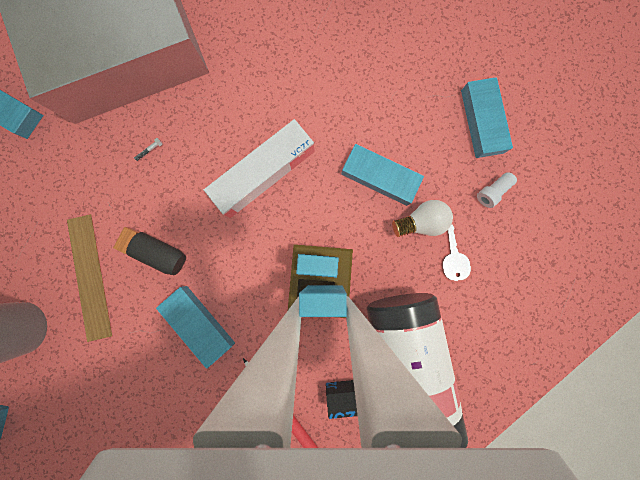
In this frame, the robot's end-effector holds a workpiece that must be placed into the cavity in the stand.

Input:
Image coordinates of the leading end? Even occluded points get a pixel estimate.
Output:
[325, 293]
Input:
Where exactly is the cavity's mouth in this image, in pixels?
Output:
[315, 290]
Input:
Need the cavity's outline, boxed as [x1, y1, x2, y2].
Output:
[296, 278, 335, 302]
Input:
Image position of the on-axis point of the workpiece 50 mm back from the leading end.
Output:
[323, 302]
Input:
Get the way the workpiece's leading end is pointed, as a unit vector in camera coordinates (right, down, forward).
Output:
[0.04, 0.08, 1.00]
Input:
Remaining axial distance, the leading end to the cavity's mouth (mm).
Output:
Unclear from nearly end-on: about 0 to 24 mm. A side view would settle it.
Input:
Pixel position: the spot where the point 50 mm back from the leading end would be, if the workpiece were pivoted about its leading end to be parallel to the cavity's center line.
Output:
[327, 302]
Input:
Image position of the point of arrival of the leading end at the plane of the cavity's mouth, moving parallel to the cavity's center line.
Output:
[325, 292]
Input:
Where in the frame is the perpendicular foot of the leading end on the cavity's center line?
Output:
[315, 291]
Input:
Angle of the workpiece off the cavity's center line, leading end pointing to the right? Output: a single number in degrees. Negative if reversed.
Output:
2
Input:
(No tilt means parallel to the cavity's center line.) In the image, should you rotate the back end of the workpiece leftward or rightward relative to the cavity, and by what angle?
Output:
Rightward, 2°
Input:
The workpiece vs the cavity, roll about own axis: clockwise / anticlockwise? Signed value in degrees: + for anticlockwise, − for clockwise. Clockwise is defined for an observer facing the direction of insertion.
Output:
5
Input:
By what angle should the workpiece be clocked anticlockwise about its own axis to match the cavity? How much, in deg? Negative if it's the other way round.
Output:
-5
